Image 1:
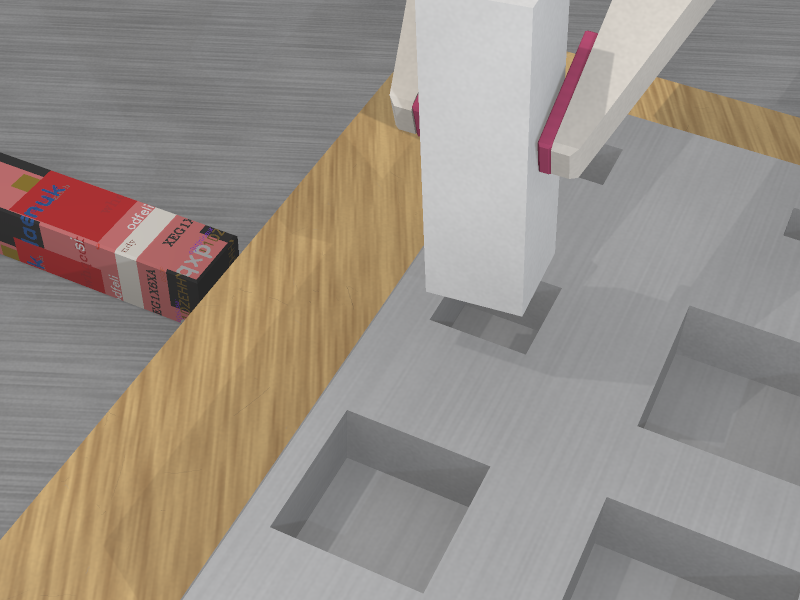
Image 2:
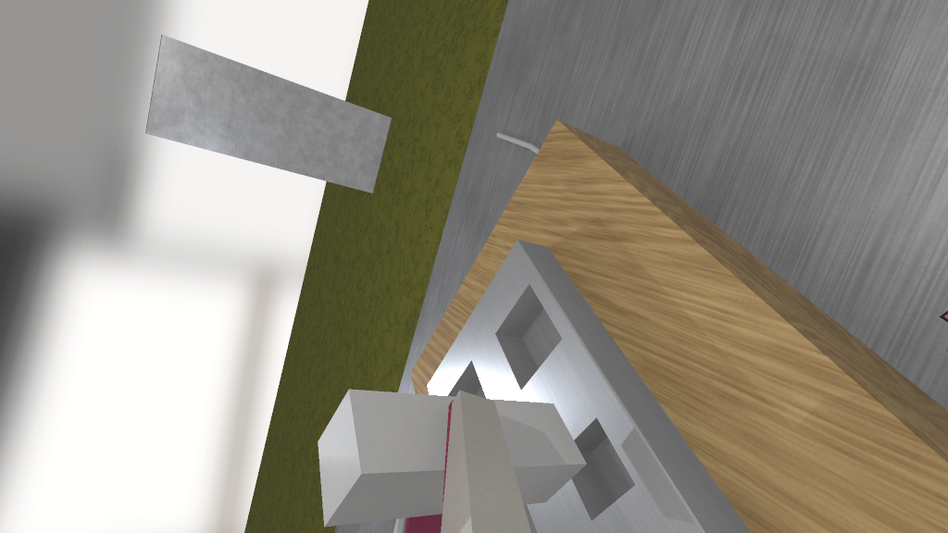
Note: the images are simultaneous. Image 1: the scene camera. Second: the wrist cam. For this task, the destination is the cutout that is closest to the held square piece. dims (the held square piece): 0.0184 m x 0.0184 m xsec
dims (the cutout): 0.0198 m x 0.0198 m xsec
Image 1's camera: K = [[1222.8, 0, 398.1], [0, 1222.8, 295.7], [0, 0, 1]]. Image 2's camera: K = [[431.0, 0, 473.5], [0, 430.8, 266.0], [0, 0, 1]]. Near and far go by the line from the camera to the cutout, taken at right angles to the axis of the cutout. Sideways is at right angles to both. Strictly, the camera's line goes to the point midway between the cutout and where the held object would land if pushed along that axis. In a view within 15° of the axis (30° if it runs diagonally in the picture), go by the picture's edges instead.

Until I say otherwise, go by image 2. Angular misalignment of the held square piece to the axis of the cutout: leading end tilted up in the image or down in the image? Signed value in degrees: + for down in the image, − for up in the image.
+2

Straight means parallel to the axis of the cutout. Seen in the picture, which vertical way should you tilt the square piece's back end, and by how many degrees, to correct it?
Down, 2°

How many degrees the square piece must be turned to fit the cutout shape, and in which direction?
2° clockwise

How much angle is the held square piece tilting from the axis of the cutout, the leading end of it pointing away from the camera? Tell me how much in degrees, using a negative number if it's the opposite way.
+5

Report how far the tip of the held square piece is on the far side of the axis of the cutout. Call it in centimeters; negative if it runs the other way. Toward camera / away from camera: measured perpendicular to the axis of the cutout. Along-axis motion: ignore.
+0.3

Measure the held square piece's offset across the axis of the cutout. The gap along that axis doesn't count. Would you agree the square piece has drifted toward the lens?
No

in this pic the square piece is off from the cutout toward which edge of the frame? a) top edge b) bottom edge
a

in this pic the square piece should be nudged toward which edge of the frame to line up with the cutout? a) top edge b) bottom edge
b

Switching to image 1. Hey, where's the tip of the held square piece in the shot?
[491, 272]

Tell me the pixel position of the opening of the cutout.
[496, 303]

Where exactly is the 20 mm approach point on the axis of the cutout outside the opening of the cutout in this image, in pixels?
[506, 227]

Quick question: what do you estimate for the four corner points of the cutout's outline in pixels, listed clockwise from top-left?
[470, 256], [562, 288], [525, 354], [429, 319]

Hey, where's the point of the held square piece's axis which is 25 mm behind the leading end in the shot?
[492, 161]

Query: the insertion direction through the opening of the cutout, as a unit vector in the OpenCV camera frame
[-0.03, 0.70, 0.71]

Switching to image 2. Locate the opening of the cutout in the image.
[594, 468]

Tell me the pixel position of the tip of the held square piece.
[549, 451]

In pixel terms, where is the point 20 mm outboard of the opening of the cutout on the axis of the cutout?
[540, 473]

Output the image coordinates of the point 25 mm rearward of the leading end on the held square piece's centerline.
[478, 453]

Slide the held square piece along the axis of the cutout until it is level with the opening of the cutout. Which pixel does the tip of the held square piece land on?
[584, 449]

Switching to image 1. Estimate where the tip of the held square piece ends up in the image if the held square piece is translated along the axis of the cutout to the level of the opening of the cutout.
[485, 322]
